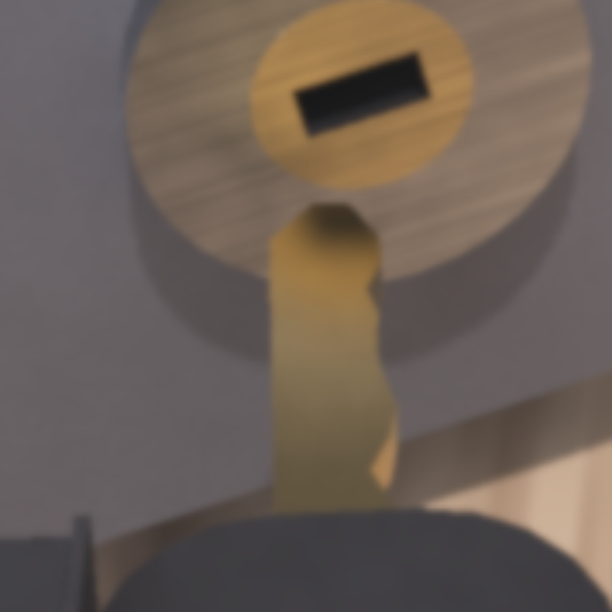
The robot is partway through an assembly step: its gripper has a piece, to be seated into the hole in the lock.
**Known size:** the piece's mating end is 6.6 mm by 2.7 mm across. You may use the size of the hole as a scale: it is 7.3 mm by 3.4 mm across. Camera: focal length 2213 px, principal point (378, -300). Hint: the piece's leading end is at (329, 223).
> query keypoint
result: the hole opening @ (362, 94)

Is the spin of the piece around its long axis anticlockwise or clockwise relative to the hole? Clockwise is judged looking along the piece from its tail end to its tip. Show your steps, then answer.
Across its tip, its midline runs from (311, 223) to (347, 222)
Matched to the hole, that would run from (312, 227) to (347, 218)
So it's rolled about 14° clockwise
So: Clockwise
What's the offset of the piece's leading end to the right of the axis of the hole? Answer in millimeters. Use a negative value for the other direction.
-3.7
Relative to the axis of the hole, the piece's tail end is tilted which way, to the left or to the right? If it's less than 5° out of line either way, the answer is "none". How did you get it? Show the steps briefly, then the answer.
Tip at (329, 223)
20 mm back along its center line: (344, 489)
If it were straight, that would be at (397, 485)
The difference has a component of 52.2 px to the left
At about 21.42 px/mm, that's 52.2 / 21.42 = 2.4 mm
Its tail end leans asin(2.4 / 20) = 7° that way, so its tip points to the right
So: Left
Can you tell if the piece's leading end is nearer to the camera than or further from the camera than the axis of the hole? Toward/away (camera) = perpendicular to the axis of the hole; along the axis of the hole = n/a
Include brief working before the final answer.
Tip at (329, 223), hole at (362, 94)
Gap along the axis ≈ 3.4 mm
Pushed straight in, it lands at (320, 186)
Its miss has a component of 76.2 px further from the camera
Scale that way ≈ 14.61 px/mm
Offset = 76.2 / 14.61 = 5.2 mm
So: Further
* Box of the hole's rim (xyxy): [291, 49, 432, 139]
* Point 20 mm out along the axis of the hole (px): (435, 331)
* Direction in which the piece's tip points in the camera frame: [-0.05, -0.41, 0.91]
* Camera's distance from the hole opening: 12.5 cm
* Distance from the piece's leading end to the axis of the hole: 6.4 mm
